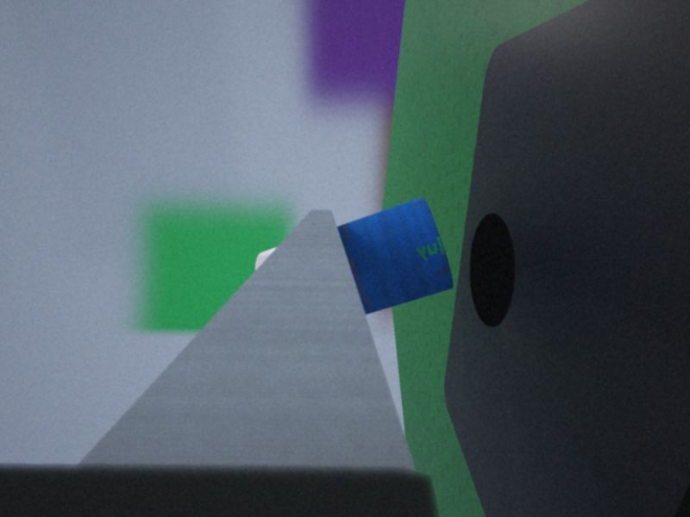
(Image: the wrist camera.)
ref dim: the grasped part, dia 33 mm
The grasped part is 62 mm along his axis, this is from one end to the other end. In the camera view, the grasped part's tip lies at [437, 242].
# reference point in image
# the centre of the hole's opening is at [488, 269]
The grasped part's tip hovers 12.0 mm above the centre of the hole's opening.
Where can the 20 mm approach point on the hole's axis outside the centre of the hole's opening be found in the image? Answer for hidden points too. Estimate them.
[423, 268]

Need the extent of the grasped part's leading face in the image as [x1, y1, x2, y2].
[422, 196, 454, 288]

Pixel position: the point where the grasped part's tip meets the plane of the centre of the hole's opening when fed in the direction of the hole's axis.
[472, 242]

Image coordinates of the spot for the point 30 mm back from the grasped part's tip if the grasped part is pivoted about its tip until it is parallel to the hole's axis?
[350, 241]

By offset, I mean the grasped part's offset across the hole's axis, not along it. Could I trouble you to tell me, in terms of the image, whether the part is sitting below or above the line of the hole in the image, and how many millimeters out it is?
Above, 9 mm

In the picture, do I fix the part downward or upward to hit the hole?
Fix it downward in the picture.

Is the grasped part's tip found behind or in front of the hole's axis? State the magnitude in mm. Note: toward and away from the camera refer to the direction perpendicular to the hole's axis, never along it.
behind, 15 mm

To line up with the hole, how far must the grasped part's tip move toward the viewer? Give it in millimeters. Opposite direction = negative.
15

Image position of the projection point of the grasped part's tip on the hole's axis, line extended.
[449, 269]

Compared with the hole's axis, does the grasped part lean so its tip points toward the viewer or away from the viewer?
toward

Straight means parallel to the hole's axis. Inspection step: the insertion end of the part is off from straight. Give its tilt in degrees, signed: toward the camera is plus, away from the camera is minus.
10°

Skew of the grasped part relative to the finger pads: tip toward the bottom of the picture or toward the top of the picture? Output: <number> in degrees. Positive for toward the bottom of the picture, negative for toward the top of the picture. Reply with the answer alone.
-21

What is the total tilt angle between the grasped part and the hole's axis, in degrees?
21°
